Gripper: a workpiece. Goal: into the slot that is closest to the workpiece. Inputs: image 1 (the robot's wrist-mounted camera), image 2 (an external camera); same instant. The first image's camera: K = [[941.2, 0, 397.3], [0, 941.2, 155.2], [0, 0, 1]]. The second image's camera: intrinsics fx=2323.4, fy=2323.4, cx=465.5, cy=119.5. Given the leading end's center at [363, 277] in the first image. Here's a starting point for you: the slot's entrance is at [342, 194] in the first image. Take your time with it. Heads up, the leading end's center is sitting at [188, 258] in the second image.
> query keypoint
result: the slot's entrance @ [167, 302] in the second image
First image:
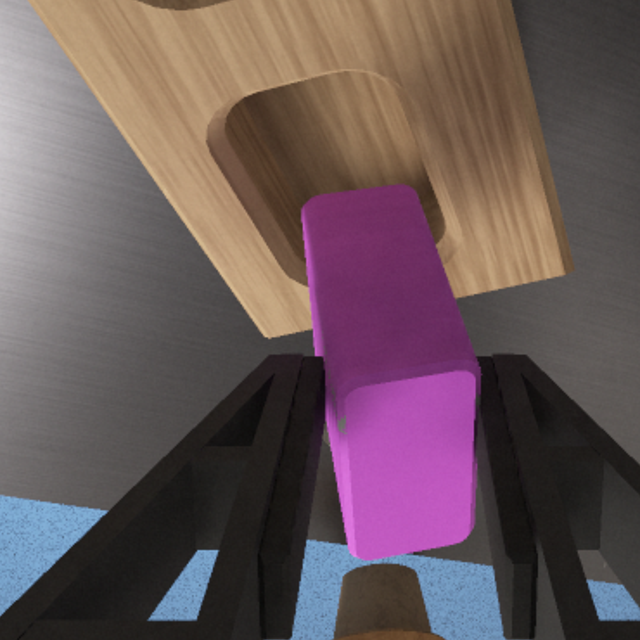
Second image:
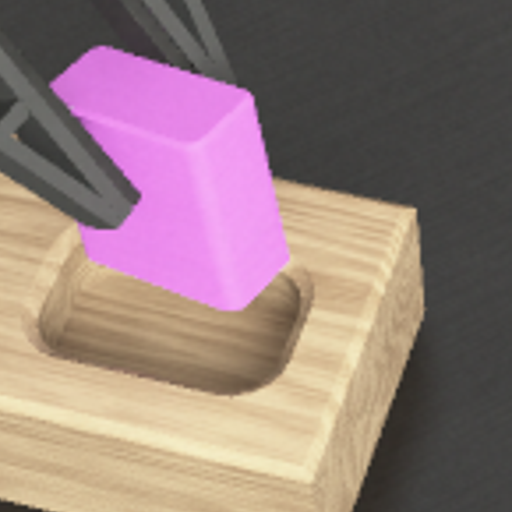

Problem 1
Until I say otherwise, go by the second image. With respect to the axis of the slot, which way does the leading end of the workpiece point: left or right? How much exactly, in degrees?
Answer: Right, 2°
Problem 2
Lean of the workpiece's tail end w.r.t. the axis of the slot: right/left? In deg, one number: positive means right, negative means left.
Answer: -2
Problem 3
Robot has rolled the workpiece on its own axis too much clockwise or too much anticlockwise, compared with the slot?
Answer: clockwise
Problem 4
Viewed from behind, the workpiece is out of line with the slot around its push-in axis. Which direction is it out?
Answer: Clockwise
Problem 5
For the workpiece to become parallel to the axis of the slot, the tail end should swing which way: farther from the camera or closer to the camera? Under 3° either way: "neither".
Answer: Closer
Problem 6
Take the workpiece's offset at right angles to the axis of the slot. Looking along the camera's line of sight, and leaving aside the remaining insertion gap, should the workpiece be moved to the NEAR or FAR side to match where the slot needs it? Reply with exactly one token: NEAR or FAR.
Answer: FAR
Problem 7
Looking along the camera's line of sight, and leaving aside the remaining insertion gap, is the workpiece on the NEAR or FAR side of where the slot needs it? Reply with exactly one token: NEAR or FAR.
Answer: NEAR
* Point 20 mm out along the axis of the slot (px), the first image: [346, 327]
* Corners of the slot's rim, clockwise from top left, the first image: [206, 116], [384, 71], [456, 258], [310, 290]
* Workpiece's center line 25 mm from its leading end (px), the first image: [404, 442]
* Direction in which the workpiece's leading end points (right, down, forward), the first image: [-0.20, -0.55, 0.81]
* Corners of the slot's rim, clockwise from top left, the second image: [79, 218], [312, 269], [262, 392], [20, 336]
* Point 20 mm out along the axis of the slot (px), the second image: [147, 216]
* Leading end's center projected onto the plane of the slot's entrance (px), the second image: [197, 303]
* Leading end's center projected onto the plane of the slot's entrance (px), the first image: [360, 212]
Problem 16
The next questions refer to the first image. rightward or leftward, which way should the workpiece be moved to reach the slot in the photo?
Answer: leftward
